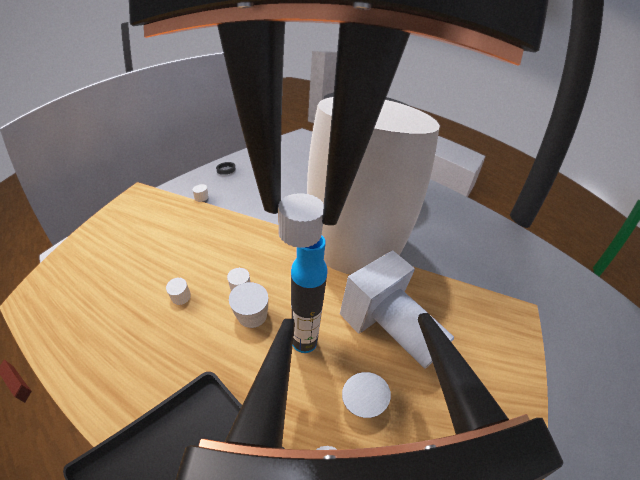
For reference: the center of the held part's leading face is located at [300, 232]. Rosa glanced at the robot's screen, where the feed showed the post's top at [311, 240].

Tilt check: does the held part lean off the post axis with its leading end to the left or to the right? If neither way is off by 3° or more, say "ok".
ok
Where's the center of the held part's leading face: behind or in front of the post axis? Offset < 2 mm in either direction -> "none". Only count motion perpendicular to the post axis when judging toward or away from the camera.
in front
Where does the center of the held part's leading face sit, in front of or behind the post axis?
in front
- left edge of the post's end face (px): [296, 239]
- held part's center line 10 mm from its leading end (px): [301, 215]
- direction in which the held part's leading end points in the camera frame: [-0.09, 0.72, 0.69]
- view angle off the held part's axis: 47.9°
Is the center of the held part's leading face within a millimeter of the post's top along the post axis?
no
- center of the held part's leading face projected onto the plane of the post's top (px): [299, 247]
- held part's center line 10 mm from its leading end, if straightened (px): [300, 215]
